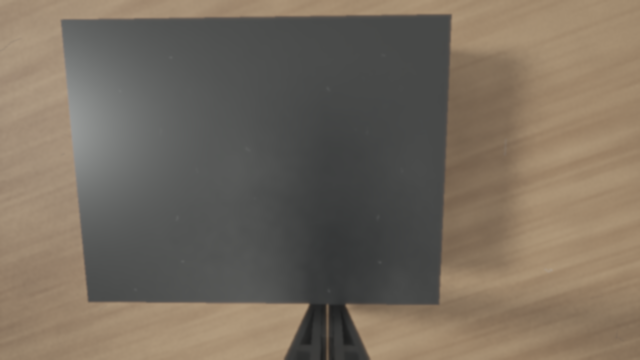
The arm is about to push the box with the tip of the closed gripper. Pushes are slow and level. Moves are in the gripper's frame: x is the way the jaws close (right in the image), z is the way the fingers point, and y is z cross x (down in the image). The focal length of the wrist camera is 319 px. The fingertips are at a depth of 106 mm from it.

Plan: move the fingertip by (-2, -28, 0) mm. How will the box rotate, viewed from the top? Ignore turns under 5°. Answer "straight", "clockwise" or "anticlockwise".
anticlockwise

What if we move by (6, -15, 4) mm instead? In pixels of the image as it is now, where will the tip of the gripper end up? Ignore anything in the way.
(344, 263)

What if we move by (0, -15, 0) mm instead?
(327, 268)

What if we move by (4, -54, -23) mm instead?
(344, 147)
